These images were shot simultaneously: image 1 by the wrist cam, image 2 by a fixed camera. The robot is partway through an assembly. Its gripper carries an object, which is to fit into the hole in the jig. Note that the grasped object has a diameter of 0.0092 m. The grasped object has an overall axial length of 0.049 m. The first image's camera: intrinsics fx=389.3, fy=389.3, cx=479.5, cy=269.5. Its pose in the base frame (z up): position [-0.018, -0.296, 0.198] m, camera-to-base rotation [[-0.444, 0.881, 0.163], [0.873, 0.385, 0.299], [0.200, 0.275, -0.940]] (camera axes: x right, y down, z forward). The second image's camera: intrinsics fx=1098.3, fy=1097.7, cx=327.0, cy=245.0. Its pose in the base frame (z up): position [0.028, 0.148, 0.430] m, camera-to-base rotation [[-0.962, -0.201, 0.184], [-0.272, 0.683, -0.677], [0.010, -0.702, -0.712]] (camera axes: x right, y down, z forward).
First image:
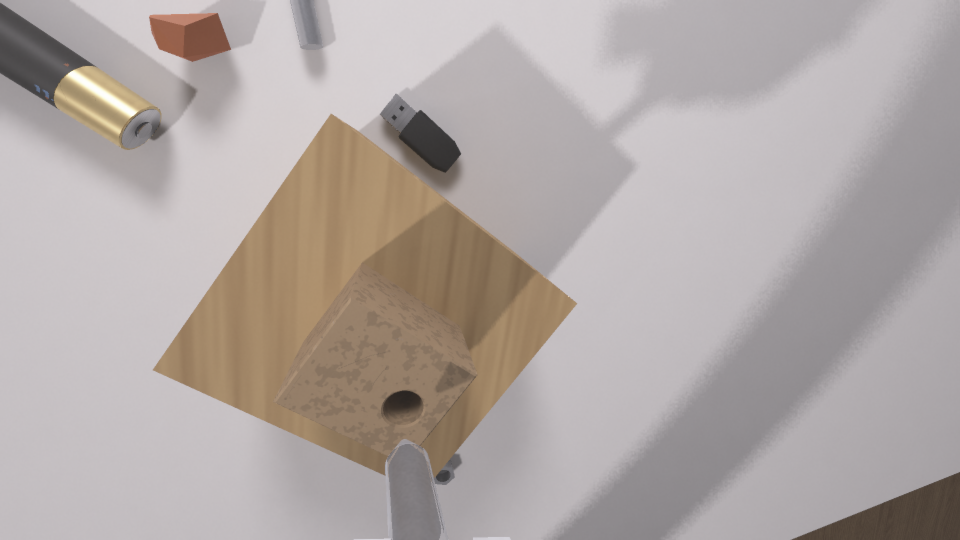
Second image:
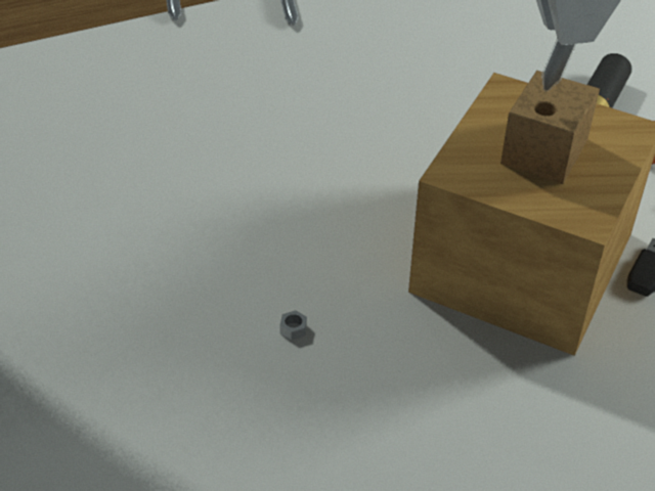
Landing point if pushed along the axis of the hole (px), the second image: [541, 108]
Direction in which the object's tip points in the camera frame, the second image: [-0.19, 0.67, 0.72]

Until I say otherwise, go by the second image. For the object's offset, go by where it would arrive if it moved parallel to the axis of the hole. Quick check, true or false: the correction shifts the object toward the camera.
False

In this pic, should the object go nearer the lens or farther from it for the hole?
Farther
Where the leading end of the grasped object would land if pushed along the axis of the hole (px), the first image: [403, 414]
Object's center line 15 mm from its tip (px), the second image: [556, 64]
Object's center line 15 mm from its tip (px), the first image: [410, 485]
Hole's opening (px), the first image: [403, 409]

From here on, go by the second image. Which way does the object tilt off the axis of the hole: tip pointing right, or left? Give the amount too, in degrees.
11° left

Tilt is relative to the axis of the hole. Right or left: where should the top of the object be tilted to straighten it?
left
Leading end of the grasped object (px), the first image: [404, 443]
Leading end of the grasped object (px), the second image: [545, 90]
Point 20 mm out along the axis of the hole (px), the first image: [405, 468]
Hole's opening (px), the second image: [545, 108]
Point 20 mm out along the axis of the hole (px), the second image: [551, 73]
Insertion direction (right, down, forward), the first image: [-0.20, -0.27, 0.94]
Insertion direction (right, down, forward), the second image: [-0.01, 0.70, 0.71]

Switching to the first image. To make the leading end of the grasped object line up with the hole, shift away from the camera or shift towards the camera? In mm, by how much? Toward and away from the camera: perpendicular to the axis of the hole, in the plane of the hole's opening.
1.6 mm towards

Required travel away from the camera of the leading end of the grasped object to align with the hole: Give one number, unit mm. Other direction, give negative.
-1.6

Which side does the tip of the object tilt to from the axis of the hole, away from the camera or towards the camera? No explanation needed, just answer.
Away

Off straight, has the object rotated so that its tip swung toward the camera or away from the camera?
Away from the camera
